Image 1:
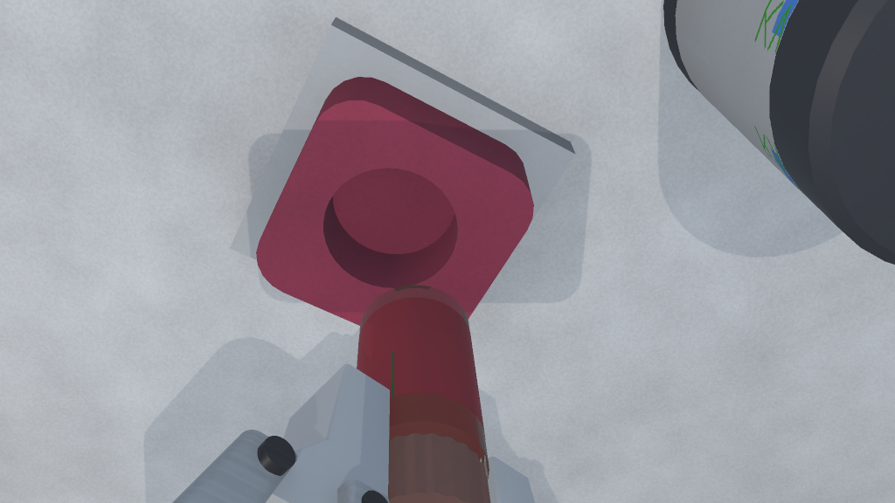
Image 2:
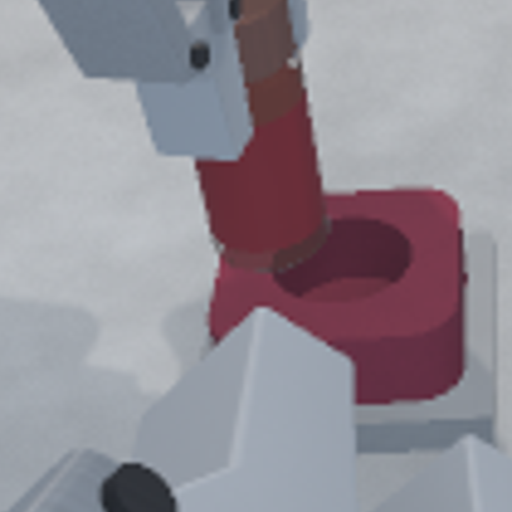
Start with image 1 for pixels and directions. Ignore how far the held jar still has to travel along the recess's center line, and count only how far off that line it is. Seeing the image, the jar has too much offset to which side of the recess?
The right
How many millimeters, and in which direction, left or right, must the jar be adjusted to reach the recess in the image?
7.1 mm, left
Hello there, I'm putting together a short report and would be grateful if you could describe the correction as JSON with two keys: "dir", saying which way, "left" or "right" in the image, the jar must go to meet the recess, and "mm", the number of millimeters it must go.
{"dir": "left", "mm": 7.1}
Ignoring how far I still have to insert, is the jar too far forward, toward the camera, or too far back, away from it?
It's too far back.
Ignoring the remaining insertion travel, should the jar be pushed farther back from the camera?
No.
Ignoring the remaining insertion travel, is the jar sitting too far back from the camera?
Yes.
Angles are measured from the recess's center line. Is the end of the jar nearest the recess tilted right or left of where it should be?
left
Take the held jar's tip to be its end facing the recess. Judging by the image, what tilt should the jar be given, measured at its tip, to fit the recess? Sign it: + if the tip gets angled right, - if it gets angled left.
3°
